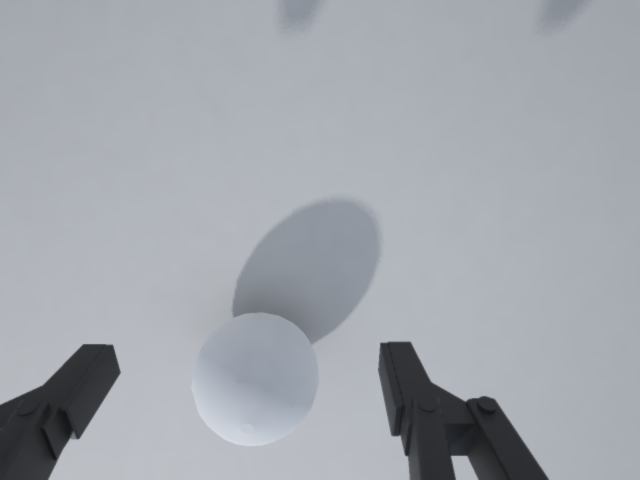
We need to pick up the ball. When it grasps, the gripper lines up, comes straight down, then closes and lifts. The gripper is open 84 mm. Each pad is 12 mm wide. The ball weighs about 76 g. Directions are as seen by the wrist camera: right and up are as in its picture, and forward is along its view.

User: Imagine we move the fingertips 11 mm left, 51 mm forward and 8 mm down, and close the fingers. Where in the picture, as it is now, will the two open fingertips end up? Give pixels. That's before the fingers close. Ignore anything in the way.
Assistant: (152, 343) and (338, 341)

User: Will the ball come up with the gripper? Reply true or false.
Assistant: false
